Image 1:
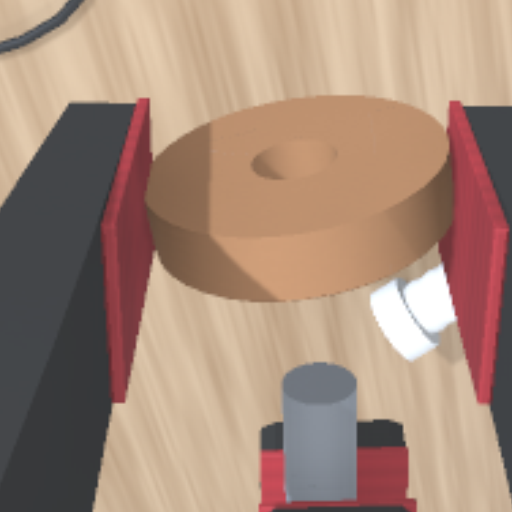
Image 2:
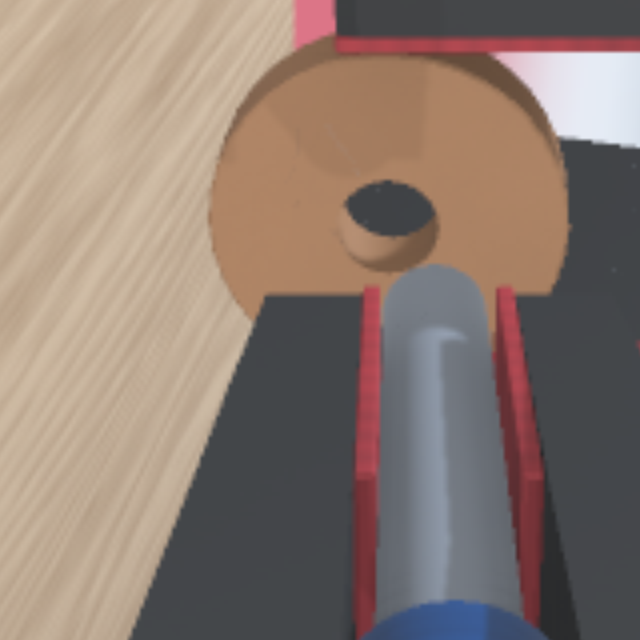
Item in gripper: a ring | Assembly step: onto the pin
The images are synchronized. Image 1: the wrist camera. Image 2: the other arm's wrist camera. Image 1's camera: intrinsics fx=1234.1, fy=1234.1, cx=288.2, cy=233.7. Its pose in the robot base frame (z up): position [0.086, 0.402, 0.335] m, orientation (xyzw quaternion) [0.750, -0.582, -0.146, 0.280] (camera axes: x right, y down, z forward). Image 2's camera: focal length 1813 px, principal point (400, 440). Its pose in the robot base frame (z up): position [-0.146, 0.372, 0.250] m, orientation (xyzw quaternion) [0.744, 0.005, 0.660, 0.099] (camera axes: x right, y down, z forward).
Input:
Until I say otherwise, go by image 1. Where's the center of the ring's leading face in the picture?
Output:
(304, 220)
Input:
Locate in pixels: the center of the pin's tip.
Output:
(319, 383)
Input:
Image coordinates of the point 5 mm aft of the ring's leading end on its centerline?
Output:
(297, 179)
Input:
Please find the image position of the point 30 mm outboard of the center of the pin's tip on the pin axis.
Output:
(314, 132)
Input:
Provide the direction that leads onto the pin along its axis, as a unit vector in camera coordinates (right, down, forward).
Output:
[0.03, 0.89, 0.46]
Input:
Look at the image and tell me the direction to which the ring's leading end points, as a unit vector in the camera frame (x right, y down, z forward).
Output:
[0.15, 0.86, 0.48]
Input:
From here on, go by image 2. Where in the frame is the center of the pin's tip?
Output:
(434, 313)
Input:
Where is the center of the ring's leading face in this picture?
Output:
(388, 227)
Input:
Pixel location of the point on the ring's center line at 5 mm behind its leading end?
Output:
(390, 203)
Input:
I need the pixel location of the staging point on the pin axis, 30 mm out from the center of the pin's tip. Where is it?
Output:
(429, 200)
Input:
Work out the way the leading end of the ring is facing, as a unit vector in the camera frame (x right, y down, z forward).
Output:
[-0.04, 0.53, -0.84]
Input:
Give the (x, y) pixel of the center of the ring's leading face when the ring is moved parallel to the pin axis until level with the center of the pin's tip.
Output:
(386, 300)
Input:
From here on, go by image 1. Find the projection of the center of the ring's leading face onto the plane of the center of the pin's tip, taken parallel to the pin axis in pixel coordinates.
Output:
(307, 364)
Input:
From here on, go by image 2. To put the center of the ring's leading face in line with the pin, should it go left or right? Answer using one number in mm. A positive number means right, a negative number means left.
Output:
3.8
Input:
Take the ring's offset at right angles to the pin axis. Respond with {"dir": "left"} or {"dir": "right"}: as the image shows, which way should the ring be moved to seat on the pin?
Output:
{"dir": "right"}
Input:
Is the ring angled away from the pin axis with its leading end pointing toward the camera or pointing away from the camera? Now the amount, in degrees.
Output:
away, 7 degrees
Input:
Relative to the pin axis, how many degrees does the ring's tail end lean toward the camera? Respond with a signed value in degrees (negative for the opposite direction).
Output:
7
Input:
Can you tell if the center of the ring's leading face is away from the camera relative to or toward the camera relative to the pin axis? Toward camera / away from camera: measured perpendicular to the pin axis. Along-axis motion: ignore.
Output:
toward
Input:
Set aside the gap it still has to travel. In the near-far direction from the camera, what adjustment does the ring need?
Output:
Move it farther from the camera.
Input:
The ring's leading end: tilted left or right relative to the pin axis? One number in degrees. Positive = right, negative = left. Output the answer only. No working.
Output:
-2
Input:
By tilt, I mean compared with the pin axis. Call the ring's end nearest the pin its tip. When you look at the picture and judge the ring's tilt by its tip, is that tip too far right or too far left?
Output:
The tip is too far left.
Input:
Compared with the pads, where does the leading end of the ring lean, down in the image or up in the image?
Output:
down
